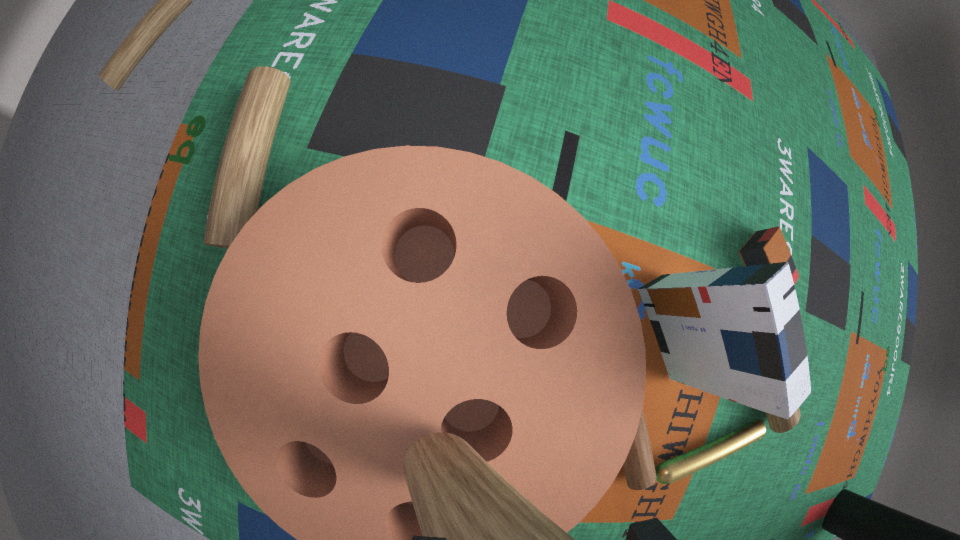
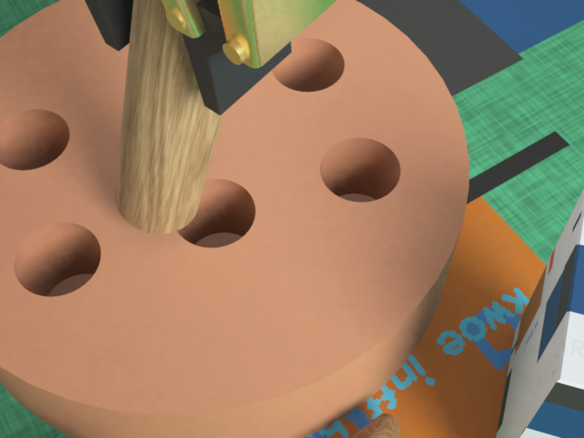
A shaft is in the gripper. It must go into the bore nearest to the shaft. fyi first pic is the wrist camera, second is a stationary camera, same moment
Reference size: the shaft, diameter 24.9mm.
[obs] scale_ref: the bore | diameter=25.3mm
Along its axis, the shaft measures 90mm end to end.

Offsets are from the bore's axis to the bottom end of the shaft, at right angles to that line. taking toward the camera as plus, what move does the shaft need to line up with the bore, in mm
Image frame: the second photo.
+5.1 mm
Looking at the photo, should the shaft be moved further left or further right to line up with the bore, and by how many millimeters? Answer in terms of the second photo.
Further right, 15.5 mm
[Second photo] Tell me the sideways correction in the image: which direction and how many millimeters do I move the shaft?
Right, 15.5 mm
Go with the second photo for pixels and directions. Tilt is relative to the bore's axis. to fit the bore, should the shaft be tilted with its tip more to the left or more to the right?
right
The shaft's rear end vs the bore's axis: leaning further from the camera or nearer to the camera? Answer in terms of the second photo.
Nearer
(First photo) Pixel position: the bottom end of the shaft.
(440, 466)
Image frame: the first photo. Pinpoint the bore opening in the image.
(476, 432)
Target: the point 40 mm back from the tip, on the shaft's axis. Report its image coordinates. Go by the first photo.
(473, 520)
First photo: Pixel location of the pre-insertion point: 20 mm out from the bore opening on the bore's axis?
(482, 457)
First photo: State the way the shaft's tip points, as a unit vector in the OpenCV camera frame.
[-0.30, 0.20, 0.93]
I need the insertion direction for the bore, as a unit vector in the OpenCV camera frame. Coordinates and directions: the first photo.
[-0.10, 0.06, 0.99]
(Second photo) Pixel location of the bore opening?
(213, 212)
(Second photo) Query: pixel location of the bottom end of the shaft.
(157, 197)
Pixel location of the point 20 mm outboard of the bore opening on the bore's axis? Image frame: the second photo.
(207, 172)
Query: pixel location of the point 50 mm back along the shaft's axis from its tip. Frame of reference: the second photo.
(176, 91)
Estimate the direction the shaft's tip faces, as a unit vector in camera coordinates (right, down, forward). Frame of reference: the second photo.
[-0.23, 0.51, 0.83]
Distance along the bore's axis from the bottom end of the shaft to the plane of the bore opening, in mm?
6.3 mm
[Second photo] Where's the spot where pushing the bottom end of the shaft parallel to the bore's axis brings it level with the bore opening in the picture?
(160, 209)
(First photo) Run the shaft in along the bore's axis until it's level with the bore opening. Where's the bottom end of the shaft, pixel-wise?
(440, 458)
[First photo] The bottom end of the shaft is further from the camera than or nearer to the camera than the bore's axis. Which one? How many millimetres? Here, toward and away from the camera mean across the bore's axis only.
Further, 9.1 mm
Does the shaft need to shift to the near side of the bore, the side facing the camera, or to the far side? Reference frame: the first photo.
near
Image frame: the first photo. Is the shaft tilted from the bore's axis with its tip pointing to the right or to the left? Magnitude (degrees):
Left, 12 degrees
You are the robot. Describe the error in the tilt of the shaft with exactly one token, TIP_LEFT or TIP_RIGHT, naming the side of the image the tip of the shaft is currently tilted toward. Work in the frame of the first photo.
TIP_LEFT
